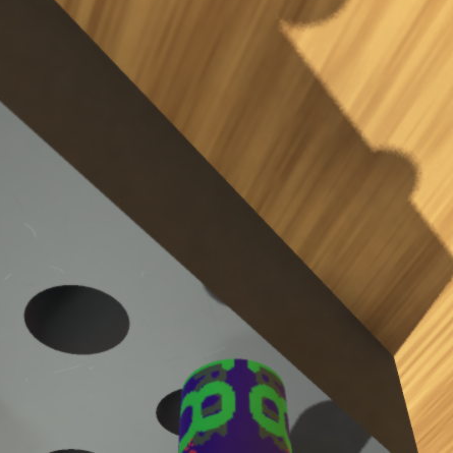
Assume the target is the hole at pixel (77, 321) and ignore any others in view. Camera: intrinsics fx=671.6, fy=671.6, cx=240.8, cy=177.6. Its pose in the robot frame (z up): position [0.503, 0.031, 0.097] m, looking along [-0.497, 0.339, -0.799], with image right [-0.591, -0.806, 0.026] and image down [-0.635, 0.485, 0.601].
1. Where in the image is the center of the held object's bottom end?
[233, 392]

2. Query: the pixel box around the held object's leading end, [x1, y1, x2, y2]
[181, 356, 284, 425]

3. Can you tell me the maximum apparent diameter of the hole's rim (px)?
106 px

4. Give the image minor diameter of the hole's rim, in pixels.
69 px

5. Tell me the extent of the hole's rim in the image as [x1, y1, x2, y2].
[24, 284, 129, 354]

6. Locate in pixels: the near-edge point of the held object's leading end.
[240, 356]

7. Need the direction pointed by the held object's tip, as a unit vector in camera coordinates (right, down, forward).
[-0.03, -0.54, 0.84]

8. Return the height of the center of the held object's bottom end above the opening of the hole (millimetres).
11 mm

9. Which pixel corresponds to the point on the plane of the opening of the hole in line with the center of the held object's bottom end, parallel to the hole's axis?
[232, 331]

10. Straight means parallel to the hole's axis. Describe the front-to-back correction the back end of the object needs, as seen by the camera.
Leaning away from the camera

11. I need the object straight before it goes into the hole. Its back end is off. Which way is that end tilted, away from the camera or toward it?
Toward the camera.

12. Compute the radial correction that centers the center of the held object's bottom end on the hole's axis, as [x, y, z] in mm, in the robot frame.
[15.9, 16.6, 0.0]

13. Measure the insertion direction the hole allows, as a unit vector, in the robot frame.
[0.00, 0.00, -1.00]

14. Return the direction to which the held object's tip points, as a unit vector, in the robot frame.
[-0.05, 0.04, -1.00]
